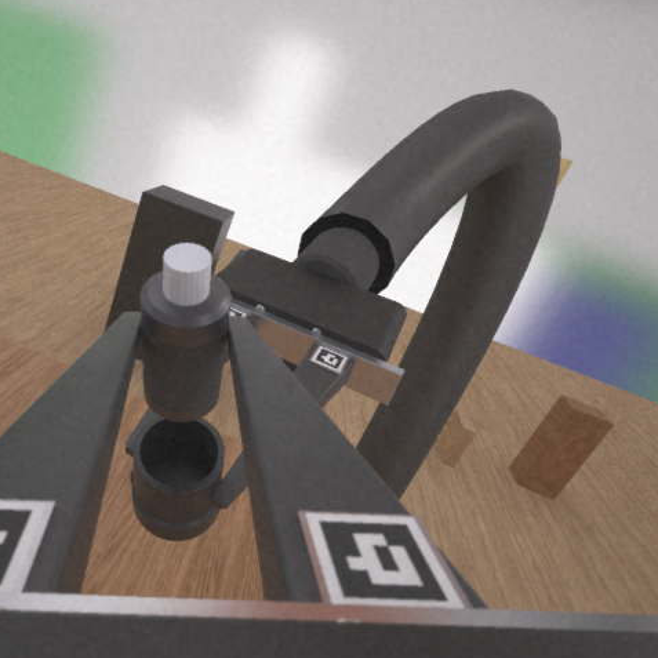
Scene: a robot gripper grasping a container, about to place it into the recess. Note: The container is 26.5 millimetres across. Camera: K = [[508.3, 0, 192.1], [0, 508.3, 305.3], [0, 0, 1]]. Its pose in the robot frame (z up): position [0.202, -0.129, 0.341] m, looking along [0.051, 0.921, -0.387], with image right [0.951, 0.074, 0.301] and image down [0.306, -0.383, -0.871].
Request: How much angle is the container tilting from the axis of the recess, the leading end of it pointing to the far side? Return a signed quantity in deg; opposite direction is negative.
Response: 0

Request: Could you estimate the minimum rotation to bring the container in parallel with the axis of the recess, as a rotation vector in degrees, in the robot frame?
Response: [0, 0, 0]

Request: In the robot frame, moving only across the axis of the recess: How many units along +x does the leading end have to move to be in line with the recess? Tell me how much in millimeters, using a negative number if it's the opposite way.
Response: 0.8

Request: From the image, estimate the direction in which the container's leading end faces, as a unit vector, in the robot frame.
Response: [0.22, 0.34, -0.92]

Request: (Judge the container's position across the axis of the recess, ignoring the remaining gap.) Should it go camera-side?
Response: Yes.

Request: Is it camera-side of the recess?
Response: No.

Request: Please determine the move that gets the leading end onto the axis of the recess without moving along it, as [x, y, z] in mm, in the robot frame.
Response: [0.8, -5.0, -1.6]

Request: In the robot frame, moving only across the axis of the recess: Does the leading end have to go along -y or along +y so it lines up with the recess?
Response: -y
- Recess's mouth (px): [179, 449]
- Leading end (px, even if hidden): [181, 393]
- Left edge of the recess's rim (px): [139, 448]
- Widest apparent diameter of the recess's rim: 79 px
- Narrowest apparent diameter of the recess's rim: 69 px
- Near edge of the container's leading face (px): [180, 420]
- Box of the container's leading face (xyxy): [149, 369, 213, 420]
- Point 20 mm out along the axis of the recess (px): [180, 418]
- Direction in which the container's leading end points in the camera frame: [-0.04, 0.74, 0.67]
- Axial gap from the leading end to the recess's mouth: 27.5 mm
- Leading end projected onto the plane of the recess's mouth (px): [179, 437]
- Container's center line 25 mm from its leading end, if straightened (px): [183, 344]
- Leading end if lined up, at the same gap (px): [181, 405]
